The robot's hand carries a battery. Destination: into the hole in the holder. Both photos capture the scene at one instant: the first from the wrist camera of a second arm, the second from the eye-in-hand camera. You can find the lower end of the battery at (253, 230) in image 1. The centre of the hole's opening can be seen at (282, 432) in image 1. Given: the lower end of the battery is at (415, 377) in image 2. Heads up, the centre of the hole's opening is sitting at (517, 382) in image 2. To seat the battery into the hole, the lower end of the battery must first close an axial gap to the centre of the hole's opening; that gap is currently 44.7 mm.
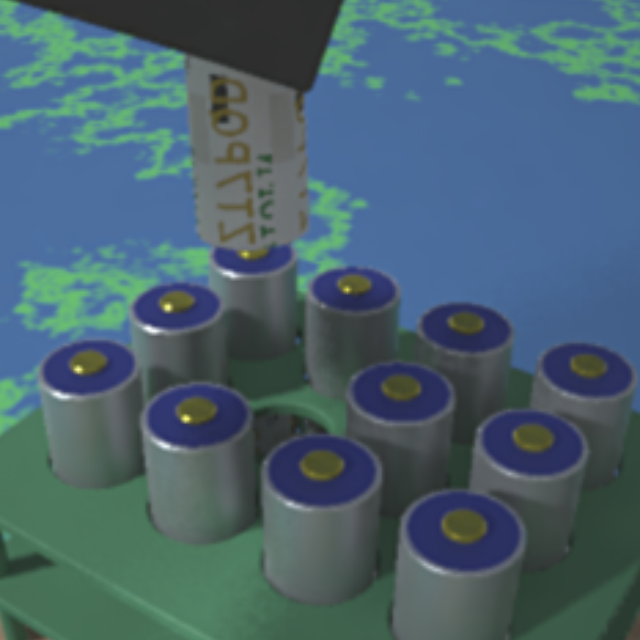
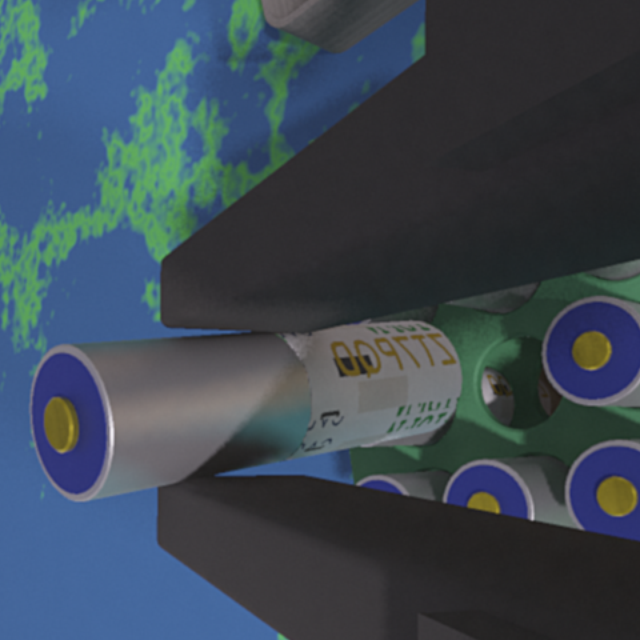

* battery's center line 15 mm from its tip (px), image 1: (248, 141)
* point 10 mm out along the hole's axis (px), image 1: (282, 389)
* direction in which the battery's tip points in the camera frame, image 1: [0.02, 0.88, 0.47]
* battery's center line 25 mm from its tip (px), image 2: (307, 391)
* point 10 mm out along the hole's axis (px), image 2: (492, 381)
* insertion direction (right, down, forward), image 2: [0.73, 0.01, 0.68]
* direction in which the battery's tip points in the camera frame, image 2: [0.76, -0.10, 0.64]
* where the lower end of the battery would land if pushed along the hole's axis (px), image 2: (545, 384)
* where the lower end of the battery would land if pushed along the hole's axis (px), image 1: (258, 445)
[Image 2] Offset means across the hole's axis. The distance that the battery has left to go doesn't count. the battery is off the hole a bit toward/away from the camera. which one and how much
toward, 5.9 mm
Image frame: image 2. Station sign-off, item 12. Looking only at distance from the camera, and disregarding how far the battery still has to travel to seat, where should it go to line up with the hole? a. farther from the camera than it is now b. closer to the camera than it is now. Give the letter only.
a
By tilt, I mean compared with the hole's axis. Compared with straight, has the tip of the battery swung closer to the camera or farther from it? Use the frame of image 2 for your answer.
closer
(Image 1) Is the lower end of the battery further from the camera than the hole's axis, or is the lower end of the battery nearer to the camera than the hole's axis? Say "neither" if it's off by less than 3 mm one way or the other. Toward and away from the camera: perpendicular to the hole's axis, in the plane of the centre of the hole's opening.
nearer
